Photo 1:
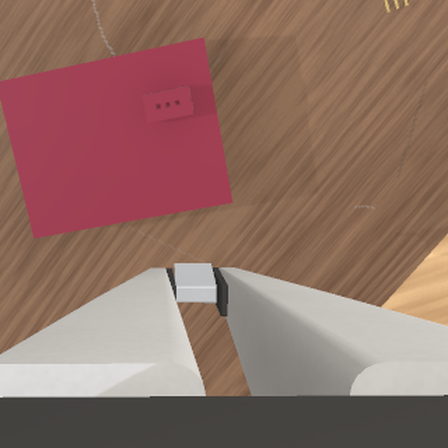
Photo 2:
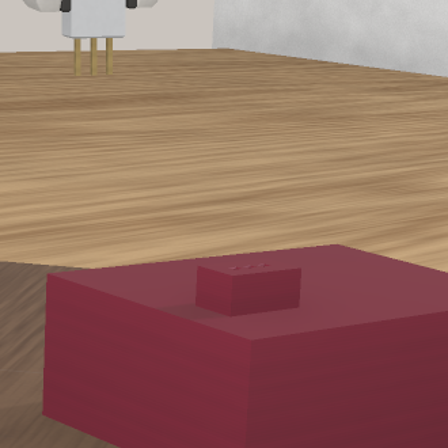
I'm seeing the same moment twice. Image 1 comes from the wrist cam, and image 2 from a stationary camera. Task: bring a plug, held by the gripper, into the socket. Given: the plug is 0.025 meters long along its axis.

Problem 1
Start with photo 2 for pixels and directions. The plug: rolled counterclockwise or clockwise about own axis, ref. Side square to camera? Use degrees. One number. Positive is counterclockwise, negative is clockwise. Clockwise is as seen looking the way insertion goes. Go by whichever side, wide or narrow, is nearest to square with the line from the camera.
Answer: 24.8
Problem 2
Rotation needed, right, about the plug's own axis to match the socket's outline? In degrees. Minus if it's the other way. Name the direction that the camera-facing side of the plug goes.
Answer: 10.9
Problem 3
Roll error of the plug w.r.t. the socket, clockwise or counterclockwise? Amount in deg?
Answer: Clockwise, 10.9°
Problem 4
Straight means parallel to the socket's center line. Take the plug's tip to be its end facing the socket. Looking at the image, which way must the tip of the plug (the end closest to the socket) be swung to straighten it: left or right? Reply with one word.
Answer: left
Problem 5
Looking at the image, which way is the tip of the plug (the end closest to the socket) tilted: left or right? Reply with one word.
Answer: right
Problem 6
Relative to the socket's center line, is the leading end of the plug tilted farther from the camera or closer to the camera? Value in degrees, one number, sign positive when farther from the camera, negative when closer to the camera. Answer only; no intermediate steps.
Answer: 2.2
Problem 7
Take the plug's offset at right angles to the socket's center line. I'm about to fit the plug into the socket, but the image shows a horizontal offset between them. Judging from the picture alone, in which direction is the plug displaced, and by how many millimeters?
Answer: Left, 23.4 mm.
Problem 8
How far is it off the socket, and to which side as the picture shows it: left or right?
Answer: 23.4 mm to the left
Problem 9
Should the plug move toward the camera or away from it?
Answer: toward
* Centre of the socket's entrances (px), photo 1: [167, 104]
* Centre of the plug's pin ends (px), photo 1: [192, 264]
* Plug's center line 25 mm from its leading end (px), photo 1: [195, 294]
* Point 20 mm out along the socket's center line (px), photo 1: [163, 109]
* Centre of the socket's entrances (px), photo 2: [250, 266]
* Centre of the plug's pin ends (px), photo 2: [93, 75]
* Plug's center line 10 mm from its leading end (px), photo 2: [93, 7]
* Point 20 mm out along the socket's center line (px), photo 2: [258, 121]
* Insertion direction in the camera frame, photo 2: [-0.08, 0.97, 0.22]
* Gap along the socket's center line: 22.1 mm
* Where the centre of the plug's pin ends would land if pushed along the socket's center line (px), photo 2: [88, 220]
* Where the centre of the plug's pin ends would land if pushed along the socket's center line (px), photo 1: [193, 242]
